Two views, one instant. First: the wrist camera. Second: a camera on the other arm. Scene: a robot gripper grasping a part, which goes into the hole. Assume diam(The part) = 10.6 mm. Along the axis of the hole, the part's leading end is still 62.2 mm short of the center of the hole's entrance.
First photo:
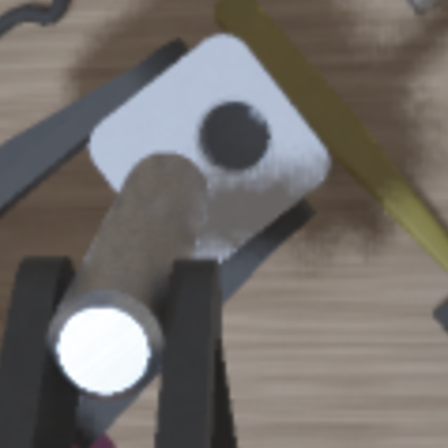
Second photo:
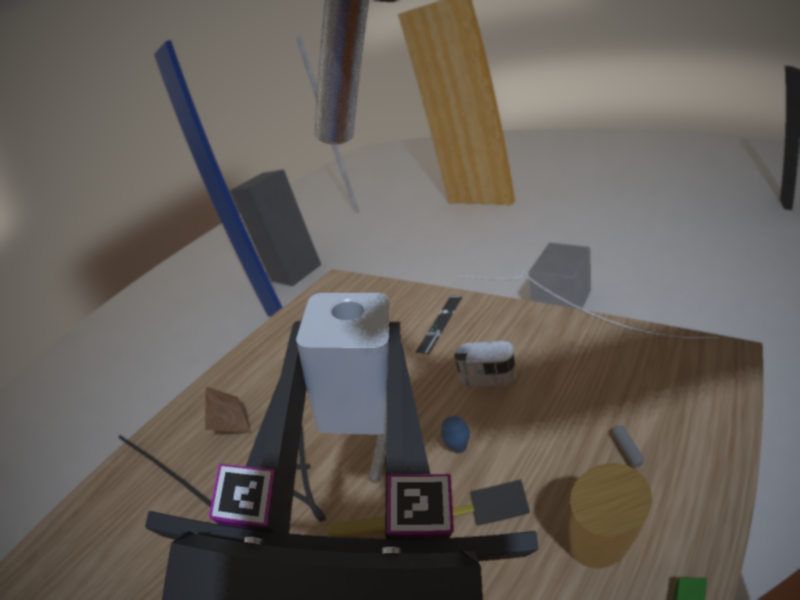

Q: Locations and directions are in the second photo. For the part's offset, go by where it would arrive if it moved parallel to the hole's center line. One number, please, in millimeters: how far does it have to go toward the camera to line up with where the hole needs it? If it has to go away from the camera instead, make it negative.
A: -9 mm
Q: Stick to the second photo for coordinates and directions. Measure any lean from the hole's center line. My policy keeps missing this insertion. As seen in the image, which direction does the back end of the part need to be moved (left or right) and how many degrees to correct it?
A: Left, 7 degrees
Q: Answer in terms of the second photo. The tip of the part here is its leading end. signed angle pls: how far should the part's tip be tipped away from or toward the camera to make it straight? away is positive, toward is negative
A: -10°
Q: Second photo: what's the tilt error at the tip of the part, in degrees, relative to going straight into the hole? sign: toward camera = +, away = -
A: -10°
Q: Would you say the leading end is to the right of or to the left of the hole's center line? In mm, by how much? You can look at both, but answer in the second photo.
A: 1 mm left
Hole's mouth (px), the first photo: (234, 136)
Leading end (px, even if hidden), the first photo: (167, 190)
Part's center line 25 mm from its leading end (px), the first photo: (144, 246)
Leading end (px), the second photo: (333, 139)
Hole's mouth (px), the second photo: (347, 309)
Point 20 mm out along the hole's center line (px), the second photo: (343, 259)
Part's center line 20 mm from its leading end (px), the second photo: (339, 67)
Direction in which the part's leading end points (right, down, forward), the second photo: [-0.14, 0.73, 0.67]
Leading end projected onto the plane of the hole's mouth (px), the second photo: (347, 324)
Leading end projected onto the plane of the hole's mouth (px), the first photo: (194, 175)
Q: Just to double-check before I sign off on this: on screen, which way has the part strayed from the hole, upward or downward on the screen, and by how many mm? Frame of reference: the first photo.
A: Downward, 6 mm
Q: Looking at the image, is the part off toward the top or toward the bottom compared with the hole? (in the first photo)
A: It's off toward the bottom of the image.
